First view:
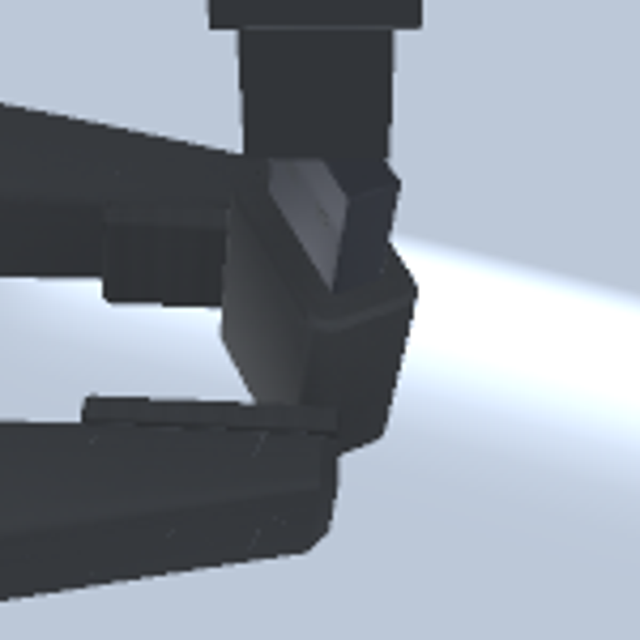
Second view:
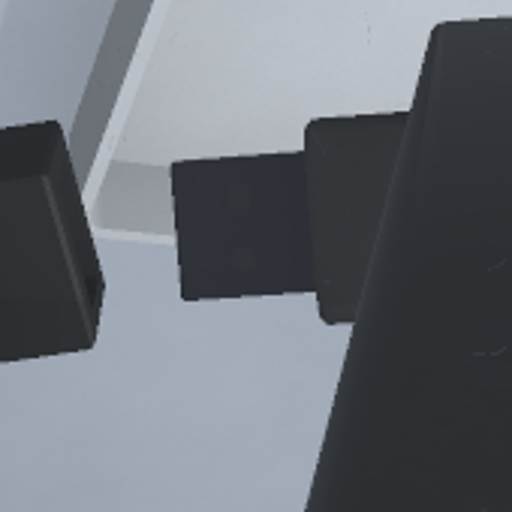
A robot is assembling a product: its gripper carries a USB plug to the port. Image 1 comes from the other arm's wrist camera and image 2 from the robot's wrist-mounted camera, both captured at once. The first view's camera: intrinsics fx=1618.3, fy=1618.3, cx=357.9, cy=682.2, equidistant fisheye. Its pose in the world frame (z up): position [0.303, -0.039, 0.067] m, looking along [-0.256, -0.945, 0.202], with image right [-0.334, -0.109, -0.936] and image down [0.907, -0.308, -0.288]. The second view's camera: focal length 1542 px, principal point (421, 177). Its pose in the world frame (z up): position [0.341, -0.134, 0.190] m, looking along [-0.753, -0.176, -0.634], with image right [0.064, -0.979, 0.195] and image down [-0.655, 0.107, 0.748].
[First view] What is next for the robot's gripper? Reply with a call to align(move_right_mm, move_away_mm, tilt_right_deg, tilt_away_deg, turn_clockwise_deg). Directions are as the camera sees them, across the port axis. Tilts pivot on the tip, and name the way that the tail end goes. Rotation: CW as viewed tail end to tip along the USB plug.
align(-1.5, -2.1, 6, -2, -27)

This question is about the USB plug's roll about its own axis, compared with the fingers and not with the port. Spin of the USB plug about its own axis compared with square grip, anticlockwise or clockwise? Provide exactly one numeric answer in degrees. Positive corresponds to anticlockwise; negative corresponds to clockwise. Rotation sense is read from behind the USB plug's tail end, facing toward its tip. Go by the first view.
-27

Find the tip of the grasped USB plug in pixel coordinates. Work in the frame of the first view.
(339, 135)

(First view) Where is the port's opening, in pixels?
(318, 76)

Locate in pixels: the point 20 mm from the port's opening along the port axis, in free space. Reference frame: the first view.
(320, 255)

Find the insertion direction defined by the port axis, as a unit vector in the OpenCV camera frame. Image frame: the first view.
[0.01, -0.42, -0.91]

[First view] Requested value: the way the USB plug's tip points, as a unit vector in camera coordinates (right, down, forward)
[0.11, -0.39, -0.91]

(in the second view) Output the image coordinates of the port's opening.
(78, 233)

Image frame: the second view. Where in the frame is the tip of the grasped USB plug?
(180, 230)

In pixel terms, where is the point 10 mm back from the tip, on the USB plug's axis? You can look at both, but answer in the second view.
(294, 221)

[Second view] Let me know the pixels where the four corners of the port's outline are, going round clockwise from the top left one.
(64, 155), (98, 278), (92, 310), (56, 185)

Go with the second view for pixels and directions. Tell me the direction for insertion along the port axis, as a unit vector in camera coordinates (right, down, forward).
[-0.99, 0.15, -0.01]

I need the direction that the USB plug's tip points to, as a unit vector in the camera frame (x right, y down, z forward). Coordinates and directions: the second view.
[-1.00, 0.08, 0.06]

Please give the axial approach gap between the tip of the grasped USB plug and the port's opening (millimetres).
8.3

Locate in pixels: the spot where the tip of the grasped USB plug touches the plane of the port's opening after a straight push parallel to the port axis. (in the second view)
(86, 244)

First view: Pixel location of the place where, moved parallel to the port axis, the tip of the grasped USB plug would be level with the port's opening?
(340, 56)
